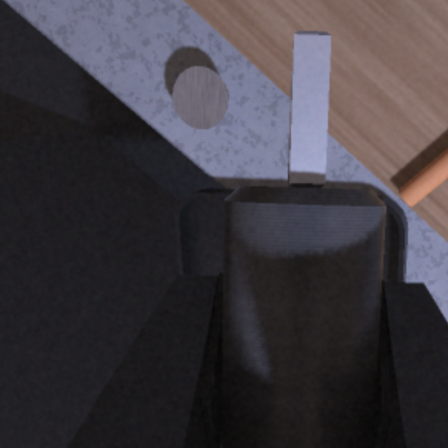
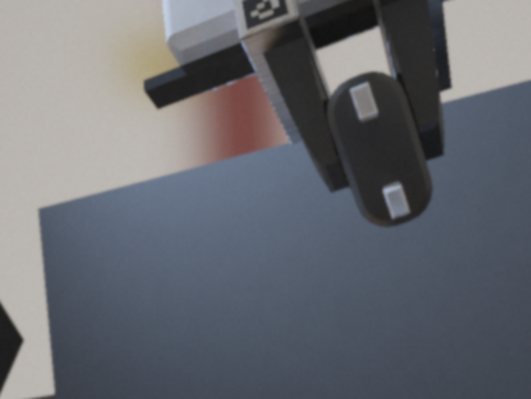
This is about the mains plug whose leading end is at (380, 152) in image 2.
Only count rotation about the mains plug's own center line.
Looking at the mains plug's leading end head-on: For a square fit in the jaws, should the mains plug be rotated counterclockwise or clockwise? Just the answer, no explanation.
Clockwise
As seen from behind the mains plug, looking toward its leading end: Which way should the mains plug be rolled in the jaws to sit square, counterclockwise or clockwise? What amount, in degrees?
2 deg counterclockwise
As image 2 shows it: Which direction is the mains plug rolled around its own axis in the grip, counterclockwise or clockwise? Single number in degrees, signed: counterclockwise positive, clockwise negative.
2
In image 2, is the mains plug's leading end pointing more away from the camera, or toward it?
Toward
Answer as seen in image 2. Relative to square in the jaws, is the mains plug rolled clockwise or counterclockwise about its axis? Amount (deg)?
2 deg counterclockwise
